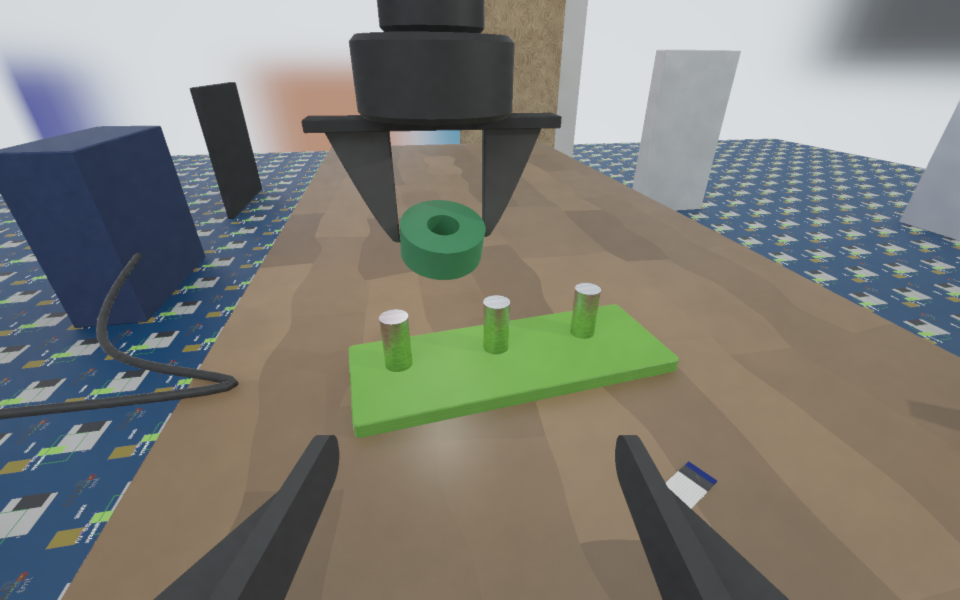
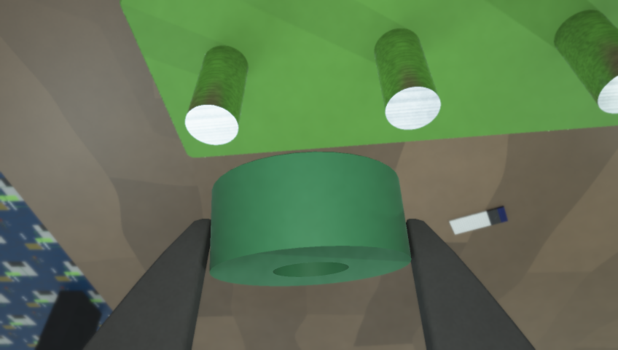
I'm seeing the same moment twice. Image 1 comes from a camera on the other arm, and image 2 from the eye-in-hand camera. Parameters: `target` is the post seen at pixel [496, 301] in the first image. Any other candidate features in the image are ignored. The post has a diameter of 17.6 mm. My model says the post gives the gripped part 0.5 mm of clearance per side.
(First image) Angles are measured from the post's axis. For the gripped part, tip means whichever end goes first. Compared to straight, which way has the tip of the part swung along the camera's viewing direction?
Away from the camera

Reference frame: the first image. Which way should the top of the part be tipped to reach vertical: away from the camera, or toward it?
away

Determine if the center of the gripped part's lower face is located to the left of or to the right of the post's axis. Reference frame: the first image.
left

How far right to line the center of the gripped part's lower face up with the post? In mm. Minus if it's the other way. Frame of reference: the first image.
34

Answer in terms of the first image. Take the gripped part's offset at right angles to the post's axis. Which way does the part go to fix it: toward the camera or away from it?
Away from the camera, 4 mm.

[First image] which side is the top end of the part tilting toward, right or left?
right

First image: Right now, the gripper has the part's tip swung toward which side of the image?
Left

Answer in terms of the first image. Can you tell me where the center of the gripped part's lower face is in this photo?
(441, 252)

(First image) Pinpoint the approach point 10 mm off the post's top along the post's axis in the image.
(497, 288)

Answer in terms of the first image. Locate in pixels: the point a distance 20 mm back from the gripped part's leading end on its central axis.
(443, 225)

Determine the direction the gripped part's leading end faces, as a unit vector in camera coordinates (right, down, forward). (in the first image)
[-0.13, 0.66, 0.74]

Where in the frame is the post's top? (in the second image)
(412, 109)

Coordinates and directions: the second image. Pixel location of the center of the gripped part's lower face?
(305, 191)

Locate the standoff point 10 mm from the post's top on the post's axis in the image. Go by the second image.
(418, 129)

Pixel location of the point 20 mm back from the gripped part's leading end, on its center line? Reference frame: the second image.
(310, 268)

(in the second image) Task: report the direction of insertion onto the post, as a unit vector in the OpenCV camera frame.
[0.00, -0.74, 0.67]

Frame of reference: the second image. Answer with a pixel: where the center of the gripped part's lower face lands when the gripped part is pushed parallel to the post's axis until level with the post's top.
(306, 104)

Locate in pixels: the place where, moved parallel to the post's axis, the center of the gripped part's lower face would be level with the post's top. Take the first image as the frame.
(443, 305)
